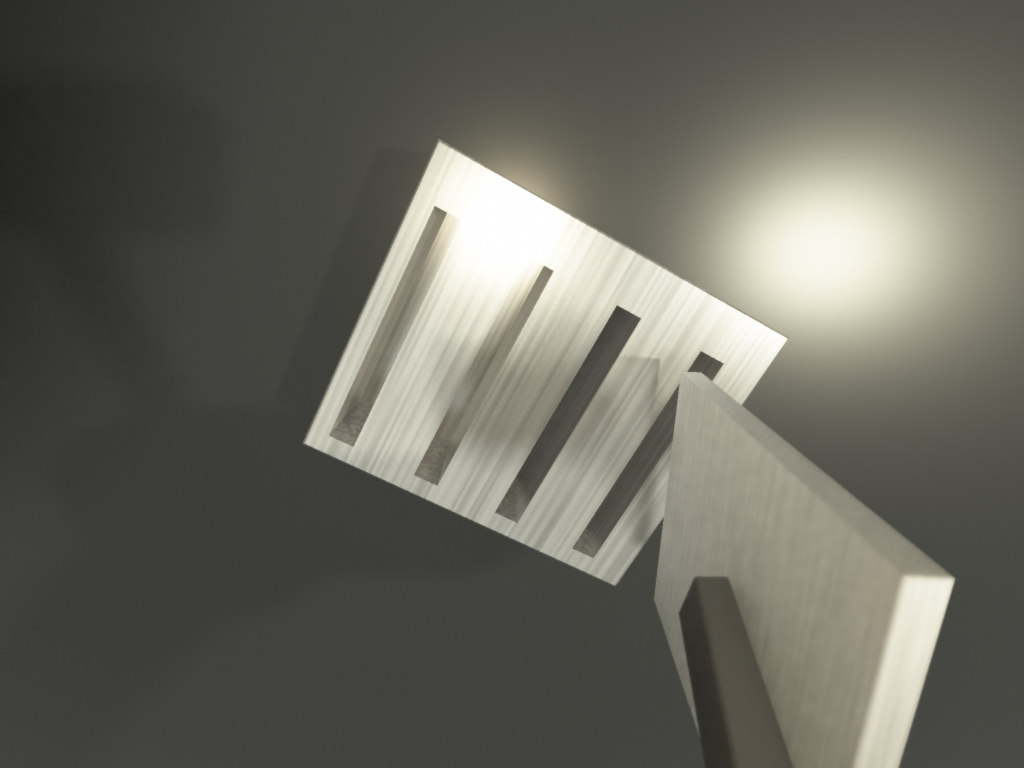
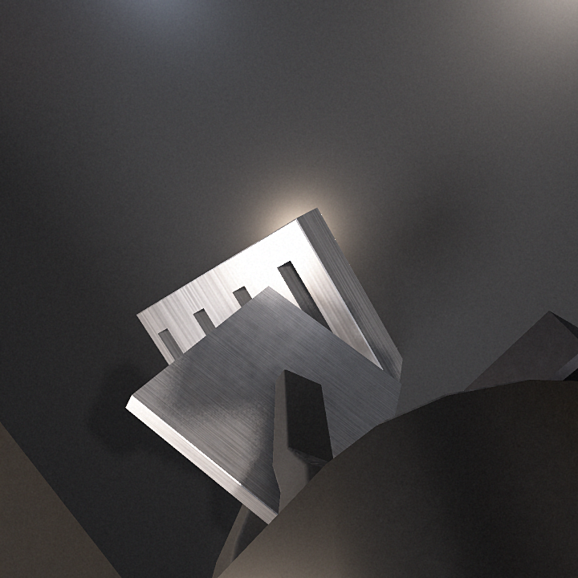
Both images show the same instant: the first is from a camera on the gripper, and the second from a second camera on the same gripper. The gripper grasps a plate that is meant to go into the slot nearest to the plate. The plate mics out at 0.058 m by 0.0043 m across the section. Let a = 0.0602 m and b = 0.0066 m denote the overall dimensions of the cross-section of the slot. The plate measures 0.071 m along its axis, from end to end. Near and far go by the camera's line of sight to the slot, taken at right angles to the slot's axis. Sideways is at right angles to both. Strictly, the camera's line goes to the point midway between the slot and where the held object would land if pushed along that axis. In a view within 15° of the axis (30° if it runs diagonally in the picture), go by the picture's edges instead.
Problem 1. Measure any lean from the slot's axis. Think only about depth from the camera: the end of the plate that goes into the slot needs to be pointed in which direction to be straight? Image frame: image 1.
Toward the camera
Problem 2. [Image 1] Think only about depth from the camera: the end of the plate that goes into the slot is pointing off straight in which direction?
Away from the camera
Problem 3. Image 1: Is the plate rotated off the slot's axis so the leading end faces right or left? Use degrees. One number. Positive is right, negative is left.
1
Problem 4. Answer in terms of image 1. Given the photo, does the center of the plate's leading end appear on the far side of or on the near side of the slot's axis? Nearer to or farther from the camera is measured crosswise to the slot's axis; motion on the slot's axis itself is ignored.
Far side
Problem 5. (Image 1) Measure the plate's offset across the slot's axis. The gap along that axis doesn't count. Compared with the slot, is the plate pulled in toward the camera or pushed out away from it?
Pushed out
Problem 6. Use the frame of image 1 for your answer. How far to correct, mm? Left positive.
2.7 mm
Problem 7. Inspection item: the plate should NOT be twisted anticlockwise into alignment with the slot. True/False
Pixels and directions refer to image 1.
True
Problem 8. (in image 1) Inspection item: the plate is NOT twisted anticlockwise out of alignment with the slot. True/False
False
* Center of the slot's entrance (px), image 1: (643, 461)
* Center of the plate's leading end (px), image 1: (675, 493)
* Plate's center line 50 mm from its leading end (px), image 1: (769, 661)
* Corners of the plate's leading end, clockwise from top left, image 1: (680, 371), (700, 372), (671, 599), (653, 599)
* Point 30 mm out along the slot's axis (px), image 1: (681, 528)
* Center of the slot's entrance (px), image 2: (322, 331)
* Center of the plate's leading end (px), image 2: (330, 337)
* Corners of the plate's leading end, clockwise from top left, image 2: (268, 285), (401, 383), (394, 391), (263, 294)
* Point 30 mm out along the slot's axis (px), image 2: (300, 369)
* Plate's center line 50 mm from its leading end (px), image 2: (276, 425)
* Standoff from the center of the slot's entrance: 10.3 mm
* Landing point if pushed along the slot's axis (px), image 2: (336, 326)
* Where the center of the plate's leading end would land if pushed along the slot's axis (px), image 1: (663, 472)
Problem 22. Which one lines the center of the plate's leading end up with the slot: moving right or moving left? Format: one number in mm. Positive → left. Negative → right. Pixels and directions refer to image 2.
3.6
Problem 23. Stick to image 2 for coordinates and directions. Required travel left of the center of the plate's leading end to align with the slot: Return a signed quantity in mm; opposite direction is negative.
3.6
